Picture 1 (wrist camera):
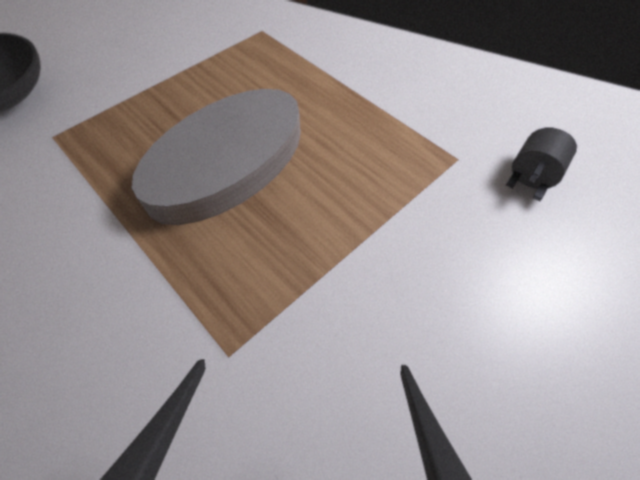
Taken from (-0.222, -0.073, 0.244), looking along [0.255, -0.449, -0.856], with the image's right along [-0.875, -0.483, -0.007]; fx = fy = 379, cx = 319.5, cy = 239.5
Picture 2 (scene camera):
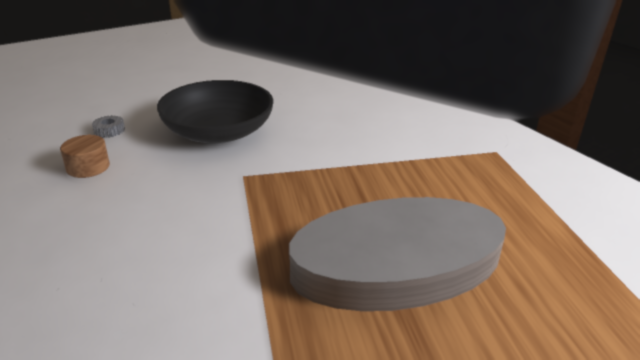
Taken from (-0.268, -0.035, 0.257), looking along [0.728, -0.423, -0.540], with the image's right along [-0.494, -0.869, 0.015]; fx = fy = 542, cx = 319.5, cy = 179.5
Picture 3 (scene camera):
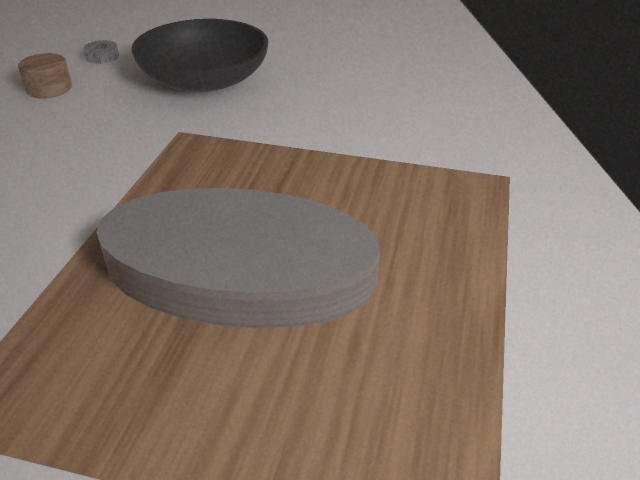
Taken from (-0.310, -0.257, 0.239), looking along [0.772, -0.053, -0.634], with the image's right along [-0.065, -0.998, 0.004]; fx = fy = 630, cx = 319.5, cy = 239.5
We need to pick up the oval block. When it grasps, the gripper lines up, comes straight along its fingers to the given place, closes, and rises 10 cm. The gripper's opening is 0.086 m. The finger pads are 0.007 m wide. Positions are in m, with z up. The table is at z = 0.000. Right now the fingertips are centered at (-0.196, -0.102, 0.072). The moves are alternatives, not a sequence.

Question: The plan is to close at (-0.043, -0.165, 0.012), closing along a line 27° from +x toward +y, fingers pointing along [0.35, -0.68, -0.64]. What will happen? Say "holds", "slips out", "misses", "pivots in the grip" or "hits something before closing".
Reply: slips out

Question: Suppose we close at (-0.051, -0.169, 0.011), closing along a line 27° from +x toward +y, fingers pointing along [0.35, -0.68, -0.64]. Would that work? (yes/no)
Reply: no
